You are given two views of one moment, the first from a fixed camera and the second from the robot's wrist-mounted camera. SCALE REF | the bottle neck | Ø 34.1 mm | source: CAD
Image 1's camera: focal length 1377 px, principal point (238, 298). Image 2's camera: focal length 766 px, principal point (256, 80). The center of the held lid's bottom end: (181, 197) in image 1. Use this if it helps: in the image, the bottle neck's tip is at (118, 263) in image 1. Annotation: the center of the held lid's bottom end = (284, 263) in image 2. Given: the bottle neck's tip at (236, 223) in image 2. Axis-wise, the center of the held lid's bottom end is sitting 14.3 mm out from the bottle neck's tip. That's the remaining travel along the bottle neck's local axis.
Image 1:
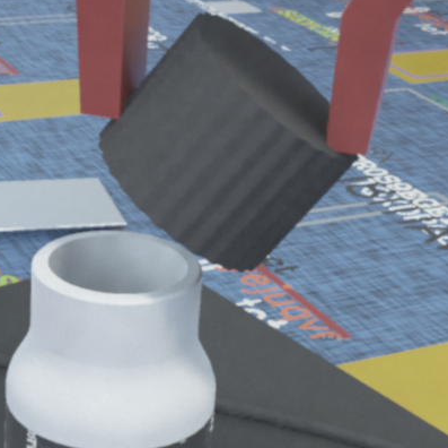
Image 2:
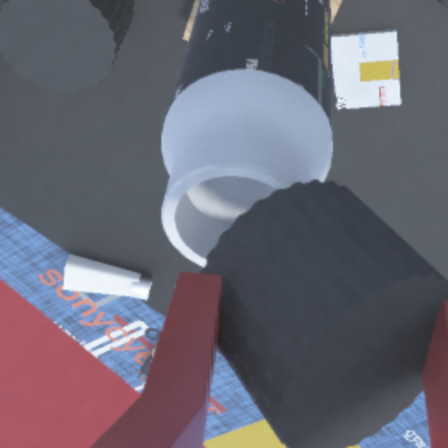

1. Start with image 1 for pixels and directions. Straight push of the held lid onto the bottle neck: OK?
Not yet. Swing the held lid's back end 35 degrees to the left and 4 degrees further from the camera, pivoting on its leading end. Move the held lid 11.7 mm to the left and 1.7 mm nearer to the camera. Then push it straight on.
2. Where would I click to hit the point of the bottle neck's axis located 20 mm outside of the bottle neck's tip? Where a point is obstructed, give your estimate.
(123, 169)
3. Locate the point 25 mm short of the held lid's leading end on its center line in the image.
(262, 104)
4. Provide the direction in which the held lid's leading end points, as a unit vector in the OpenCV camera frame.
[-0.64, 0.68, 0.37]
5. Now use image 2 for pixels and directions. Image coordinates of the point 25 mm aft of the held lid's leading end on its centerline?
(357, 349)
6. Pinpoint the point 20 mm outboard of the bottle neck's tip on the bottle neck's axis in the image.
(226, 293)
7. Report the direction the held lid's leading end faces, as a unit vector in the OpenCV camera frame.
[-0.50, -0.44, 0.74]
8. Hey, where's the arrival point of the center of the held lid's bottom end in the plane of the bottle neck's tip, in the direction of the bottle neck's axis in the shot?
(287, 215)
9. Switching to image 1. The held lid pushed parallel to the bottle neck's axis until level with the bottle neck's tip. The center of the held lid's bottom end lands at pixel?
(176, 263)
